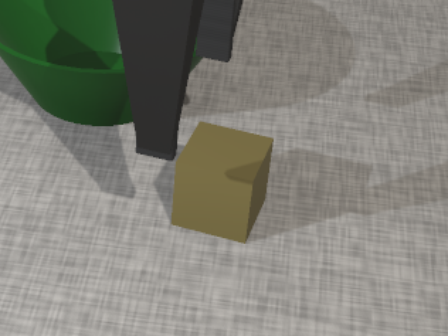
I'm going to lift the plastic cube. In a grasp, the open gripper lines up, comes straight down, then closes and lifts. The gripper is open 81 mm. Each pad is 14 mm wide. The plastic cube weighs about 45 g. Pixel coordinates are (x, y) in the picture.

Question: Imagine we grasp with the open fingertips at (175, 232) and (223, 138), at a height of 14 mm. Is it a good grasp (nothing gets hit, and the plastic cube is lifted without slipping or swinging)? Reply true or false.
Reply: true
